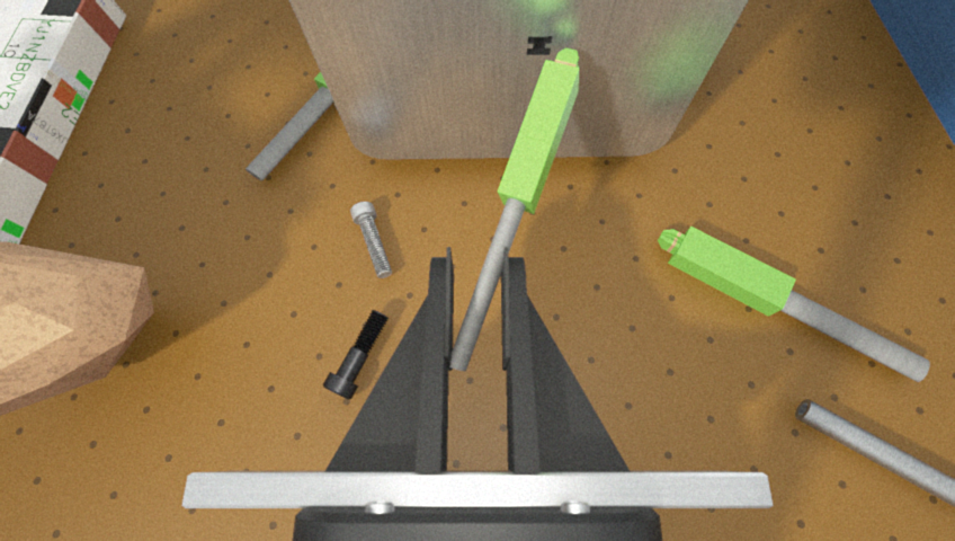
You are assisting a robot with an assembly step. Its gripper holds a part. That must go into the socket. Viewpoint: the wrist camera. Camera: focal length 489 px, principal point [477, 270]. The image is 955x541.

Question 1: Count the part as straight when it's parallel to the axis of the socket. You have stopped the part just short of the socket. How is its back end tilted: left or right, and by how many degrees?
Left, 23°
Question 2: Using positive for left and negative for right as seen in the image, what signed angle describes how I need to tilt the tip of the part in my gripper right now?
23°
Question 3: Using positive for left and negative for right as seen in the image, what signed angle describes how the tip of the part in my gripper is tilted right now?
-23°
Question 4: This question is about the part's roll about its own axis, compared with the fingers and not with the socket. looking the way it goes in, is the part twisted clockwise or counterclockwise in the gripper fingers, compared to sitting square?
counterclockwise
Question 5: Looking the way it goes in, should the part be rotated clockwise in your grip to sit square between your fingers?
Yes
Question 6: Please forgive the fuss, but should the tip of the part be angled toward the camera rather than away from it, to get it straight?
No
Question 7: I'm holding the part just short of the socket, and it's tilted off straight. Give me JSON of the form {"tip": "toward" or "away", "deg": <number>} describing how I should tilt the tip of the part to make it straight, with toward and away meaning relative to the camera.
{"tip": "away", "deg": 12}
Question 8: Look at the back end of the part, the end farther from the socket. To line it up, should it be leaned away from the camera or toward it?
Toward it
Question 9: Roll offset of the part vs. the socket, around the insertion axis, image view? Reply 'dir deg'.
ccw 7
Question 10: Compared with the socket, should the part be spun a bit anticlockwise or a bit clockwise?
clockwise
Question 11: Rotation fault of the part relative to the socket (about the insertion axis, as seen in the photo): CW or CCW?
CCW
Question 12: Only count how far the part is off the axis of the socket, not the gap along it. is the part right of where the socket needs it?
yes
